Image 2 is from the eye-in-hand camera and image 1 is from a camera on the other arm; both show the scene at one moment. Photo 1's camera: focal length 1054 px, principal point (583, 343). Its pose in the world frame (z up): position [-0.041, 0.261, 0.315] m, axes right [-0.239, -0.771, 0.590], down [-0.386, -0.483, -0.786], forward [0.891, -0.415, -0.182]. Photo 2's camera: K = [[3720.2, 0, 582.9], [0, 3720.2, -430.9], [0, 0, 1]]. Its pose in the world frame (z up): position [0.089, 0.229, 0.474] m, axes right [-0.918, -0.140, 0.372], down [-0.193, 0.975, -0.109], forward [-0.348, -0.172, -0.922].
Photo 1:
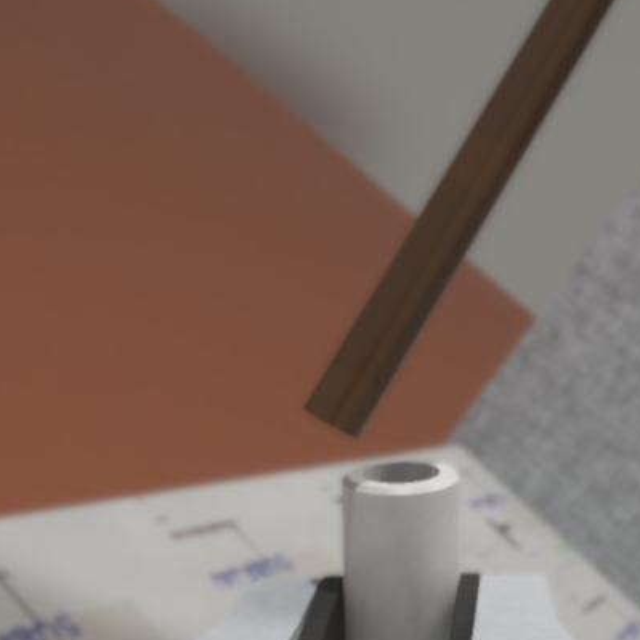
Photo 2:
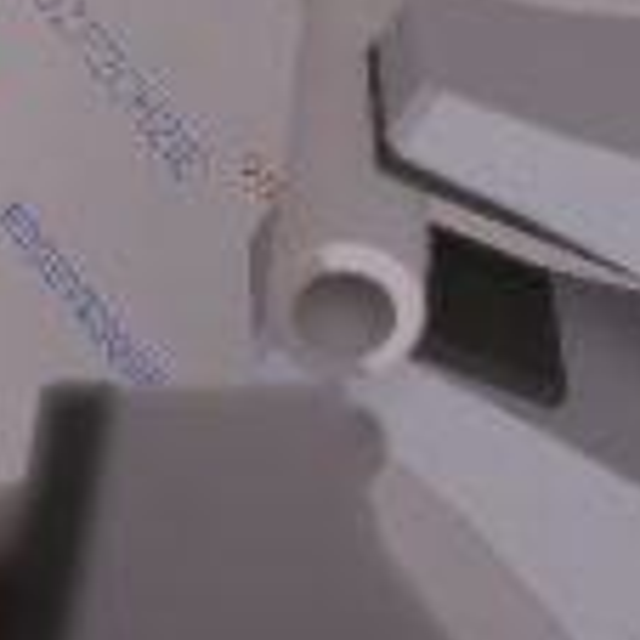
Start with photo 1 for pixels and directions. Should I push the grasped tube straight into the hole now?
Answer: Not yet. Swing the grasped tube's tail end 31 deg left and 15 deg toward the camera, pivoting on its tip. Move the grasped tube 4.7 mm right and 2.1 mm away from the camera. Then push it straight in.
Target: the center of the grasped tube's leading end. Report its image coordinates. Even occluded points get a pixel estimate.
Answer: (330, 424)
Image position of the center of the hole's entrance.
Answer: (401, 472)
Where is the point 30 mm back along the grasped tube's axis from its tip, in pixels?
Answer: (544, 63)
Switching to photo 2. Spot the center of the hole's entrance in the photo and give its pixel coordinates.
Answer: (344, 315)
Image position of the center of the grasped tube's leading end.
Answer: (347, 445)
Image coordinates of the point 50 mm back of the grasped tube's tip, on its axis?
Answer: (256, 482)
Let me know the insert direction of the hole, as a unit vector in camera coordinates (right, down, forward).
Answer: [-0.01, -0.38, 0.92]
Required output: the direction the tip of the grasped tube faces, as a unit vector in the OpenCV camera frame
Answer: [0.01, 0.20, 0.98]
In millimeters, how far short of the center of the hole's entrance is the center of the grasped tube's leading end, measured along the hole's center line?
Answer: 4.1 mm
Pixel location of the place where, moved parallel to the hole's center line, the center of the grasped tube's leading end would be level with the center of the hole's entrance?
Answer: (351, 399)
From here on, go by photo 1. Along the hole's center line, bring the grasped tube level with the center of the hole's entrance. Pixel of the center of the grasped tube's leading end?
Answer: (331, 484)
